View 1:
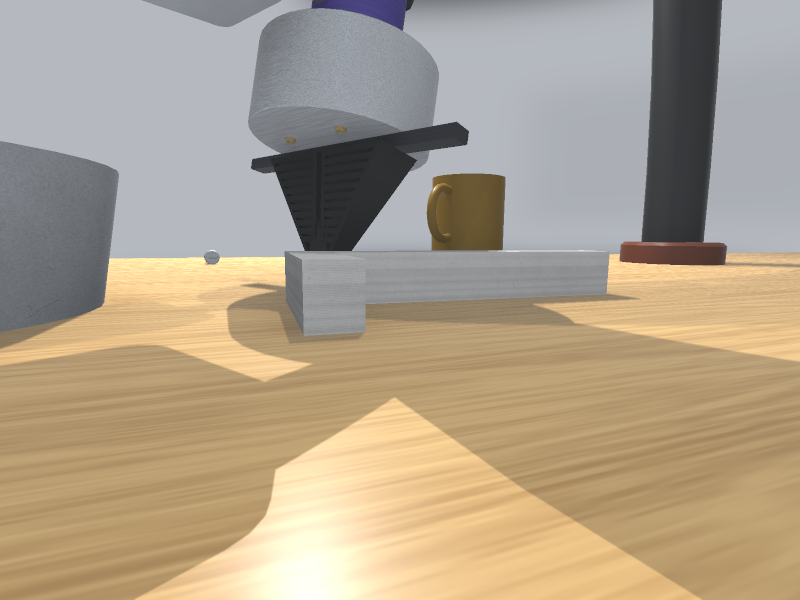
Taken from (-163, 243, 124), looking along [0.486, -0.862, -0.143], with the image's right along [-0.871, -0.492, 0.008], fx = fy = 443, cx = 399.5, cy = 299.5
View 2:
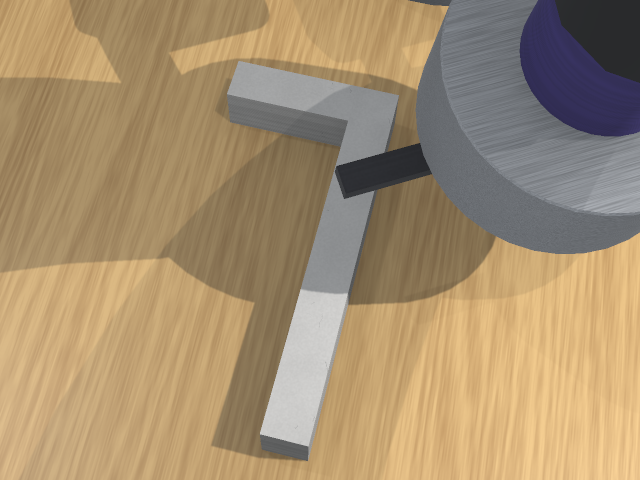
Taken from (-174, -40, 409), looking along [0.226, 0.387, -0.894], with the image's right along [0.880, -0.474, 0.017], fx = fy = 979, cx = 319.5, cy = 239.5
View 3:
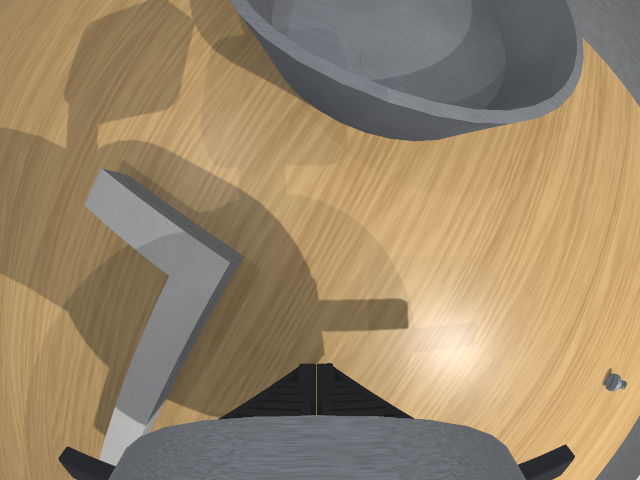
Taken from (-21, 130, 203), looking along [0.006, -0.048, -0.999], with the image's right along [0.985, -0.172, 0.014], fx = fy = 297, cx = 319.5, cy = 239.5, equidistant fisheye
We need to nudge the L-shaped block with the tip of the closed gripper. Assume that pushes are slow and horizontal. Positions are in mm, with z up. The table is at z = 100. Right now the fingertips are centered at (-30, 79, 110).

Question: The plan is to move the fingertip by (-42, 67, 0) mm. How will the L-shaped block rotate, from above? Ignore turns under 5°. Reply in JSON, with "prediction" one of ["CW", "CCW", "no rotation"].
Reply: {"prediction": "CCW"}

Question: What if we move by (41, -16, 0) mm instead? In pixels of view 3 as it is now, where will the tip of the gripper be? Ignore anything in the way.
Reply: (430, 389)

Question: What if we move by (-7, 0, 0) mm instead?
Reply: (296, 379)

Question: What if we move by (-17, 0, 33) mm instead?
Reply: (252, 439)
